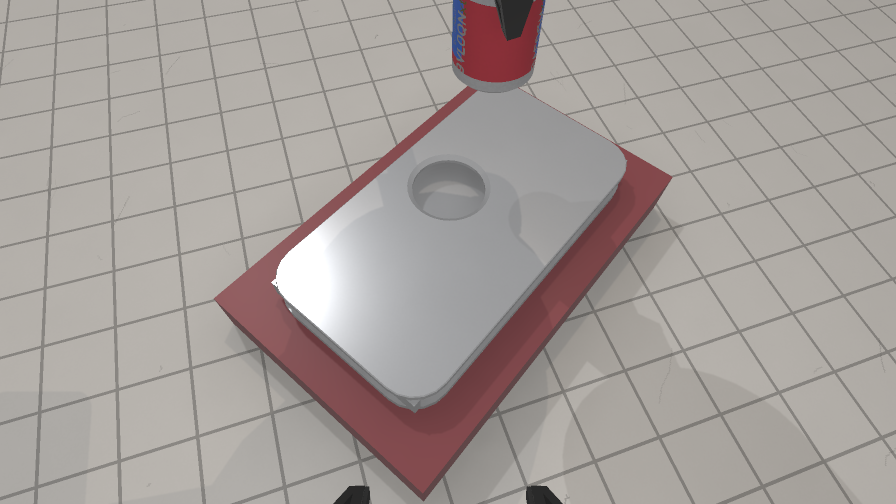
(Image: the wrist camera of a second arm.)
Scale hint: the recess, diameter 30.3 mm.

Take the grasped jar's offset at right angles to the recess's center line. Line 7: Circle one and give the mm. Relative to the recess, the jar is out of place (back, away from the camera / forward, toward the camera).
Back, away from the camera, 10.6 mm
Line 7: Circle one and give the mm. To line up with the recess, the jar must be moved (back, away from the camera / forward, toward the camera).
Forward, toward the camera, 10.6 mm
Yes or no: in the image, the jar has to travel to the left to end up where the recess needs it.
Yes
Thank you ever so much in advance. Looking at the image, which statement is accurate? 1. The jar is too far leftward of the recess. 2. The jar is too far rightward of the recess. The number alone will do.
2
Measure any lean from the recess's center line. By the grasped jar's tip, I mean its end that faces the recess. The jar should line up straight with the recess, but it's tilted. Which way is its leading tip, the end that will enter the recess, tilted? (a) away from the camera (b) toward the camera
b
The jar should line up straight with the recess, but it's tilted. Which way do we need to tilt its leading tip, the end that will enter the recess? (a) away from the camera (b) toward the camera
a
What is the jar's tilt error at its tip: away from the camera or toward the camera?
The tip is off by 4° toward the camera.
